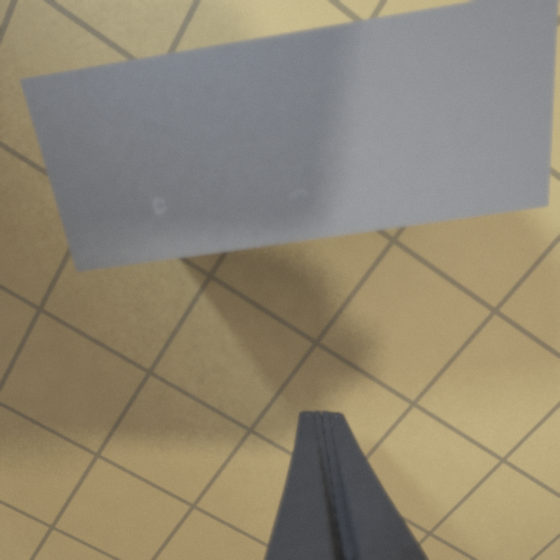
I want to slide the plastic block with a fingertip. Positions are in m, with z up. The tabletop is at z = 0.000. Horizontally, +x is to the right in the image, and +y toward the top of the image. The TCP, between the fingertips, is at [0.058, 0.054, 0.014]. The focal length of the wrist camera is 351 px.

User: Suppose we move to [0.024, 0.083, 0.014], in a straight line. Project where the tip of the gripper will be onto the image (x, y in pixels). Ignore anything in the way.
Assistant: [173, 306]

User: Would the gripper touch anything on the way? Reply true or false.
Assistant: false
